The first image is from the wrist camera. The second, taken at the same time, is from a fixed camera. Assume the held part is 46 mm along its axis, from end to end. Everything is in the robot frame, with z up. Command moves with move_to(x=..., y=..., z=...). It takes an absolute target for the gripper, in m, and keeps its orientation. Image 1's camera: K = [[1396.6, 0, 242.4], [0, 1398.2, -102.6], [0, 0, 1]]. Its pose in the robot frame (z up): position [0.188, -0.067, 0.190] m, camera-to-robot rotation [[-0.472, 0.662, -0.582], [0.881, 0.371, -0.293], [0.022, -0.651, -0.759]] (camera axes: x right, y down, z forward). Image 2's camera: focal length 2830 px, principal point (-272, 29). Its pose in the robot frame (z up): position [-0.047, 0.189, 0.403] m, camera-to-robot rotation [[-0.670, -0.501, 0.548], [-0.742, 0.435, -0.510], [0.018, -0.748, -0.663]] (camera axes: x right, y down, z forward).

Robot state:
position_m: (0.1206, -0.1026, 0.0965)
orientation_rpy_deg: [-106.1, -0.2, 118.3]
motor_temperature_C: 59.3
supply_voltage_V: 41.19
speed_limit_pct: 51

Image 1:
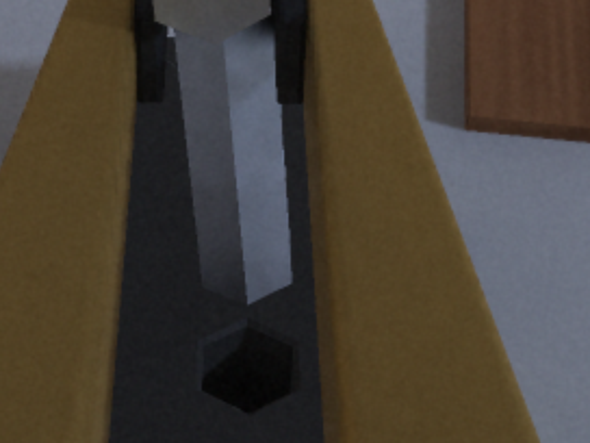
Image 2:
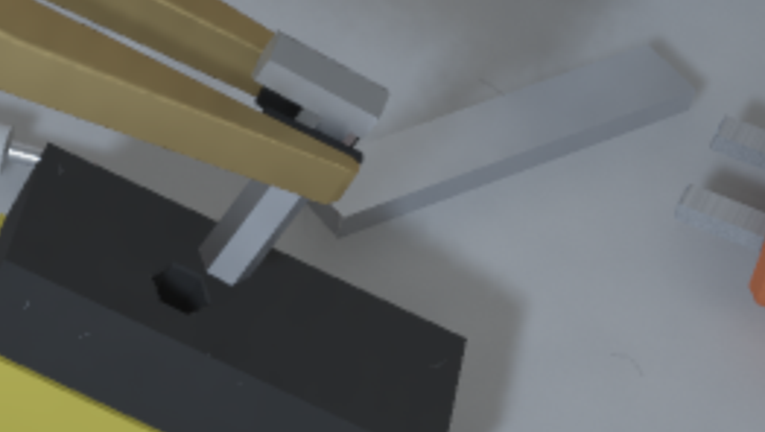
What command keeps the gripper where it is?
move_to(x=0.1206, y=-0.1026, z=0.0965)

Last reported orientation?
[-106.1, -0.2, 118.3]

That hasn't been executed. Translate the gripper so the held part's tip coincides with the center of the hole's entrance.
move_to(x=0.1257, y=-0.0996, z=0.0889)
